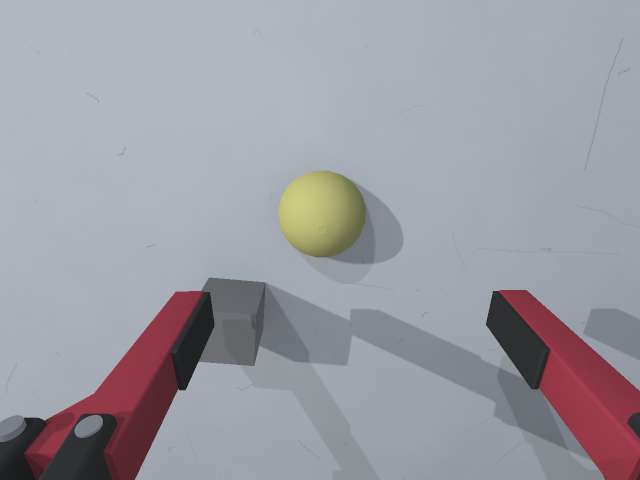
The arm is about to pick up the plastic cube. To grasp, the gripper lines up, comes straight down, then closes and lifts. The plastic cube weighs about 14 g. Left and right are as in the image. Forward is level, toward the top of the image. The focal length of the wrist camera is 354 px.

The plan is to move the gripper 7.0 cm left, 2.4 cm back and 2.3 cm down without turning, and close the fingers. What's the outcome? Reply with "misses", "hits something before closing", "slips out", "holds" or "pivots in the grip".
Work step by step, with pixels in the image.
Open fingertips: [68, 325] and [288, 324]
Their height above the table: 1.6 cm
Way in: clear.
The fingers overlap it by 1.0 cm from their tips.
Width at the pads: 2.4 cm
Once gripped, the pads press on it head-on.
Weight: about 14 g
Center of mass: [230, 319], 0.0 cm horizontally from the middle of where it's gripped
The pads can hold that.
Answer: holds
